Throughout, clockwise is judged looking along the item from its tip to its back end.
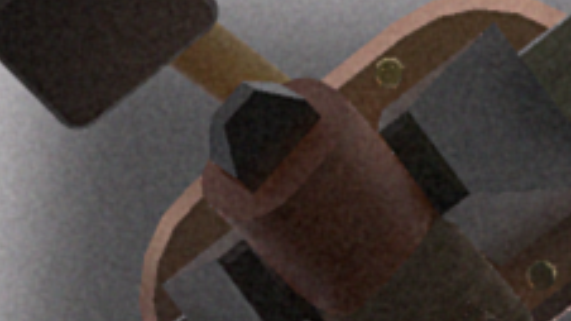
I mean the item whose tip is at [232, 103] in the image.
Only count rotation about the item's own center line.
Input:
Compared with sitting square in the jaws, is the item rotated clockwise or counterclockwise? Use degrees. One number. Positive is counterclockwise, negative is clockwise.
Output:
+17
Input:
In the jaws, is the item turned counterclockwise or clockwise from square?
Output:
Counterclockwise
